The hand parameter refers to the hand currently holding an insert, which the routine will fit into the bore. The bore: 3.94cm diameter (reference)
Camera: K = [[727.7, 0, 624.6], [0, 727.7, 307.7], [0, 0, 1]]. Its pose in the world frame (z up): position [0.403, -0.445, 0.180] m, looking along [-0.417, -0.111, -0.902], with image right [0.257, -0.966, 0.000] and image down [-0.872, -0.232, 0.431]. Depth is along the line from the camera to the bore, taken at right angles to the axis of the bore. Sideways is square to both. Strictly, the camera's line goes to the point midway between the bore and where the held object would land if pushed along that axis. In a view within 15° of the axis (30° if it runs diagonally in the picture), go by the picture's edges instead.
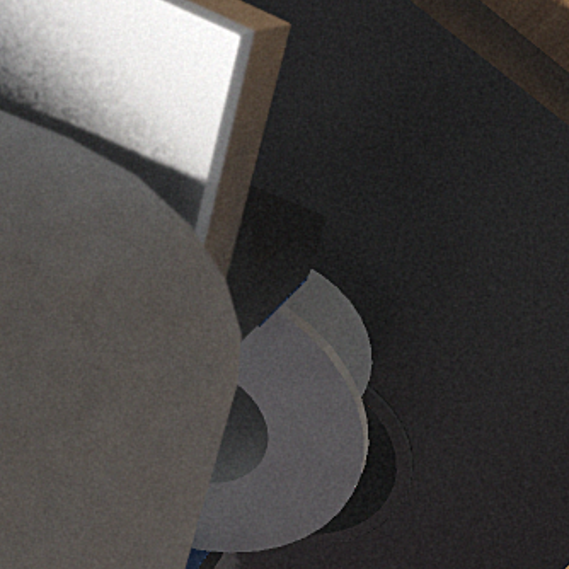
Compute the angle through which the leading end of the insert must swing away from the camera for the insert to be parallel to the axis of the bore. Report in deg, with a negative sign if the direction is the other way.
0

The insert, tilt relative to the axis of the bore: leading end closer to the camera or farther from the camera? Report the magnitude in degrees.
0 degrees

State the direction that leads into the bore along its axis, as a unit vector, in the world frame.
[0.00, 0.00, -1.00]

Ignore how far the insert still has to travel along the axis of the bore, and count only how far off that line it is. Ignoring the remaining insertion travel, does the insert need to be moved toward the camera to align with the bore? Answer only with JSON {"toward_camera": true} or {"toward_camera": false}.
{"toward_camera": false}

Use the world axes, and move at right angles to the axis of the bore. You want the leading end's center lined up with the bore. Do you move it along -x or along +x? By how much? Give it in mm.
27.2 mm -x

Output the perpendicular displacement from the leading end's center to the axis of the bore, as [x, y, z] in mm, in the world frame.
[-27.2, -3.6, 0.0]

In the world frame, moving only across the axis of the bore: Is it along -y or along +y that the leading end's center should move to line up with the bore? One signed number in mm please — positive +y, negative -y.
-3.6

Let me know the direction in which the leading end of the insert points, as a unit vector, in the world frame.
[0.00, 0.00, -1.00]

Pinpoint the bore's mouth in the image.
(293, 455)

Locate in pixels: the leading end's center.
(267, 346)

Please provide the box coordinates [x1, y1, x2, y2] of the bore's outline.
[188, 367, 396, 533]

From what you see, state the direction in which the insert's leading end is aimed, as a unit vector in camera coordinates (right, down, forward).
[0.00, -0.43, 0.90]

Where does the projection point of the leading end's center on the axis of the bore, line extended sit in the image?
(279, 476)

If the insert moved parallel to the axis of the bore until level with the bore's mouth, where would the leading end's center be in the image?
(283, 329)

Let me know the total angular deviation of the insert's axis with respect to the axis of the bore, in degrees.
0
